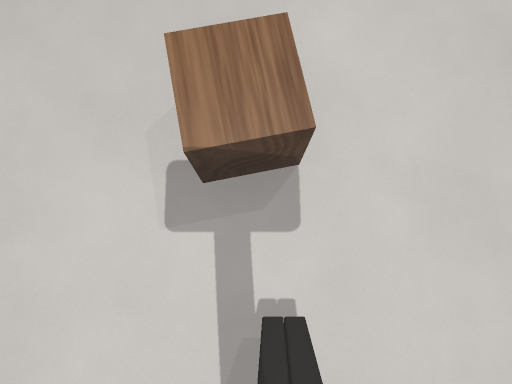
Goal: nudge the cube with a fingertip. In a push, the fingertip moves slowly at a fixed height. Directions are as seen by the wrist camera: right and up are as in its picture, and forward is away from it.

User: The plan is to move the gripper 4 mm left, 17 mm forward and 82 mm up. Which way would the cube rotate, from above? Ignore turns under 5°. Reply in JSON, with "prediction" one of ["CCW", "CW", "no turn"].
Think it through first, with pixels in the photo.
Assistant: The push goes from (282, 339) to (268, 112).
In the photo, it goes mostly up.
The center of mass is at (240, 107). Projected to the push's height, it's at (240, 114).
The push's line passes right of the center of mass.
Pushing up, right of the center of mass, turns it counterclockwise.
Answer: {"prediction": "CCW"}
